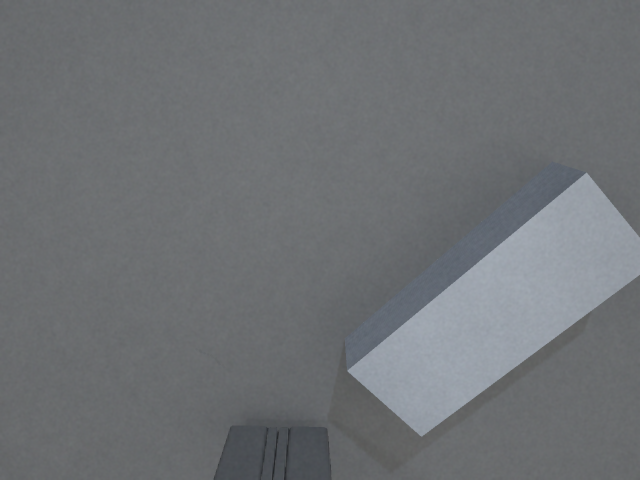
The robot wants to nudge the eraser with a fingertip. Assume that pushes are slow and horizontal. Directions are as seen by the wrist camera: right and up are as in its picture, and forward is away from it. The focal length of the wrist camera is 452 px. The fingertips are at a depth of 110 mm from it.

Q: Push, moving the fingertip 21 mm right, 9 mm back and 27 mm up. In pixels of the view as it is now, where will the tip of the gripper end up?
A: (370, 336)

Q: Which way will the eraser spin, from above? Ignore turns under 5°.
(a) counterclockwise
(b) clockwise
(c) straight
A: b
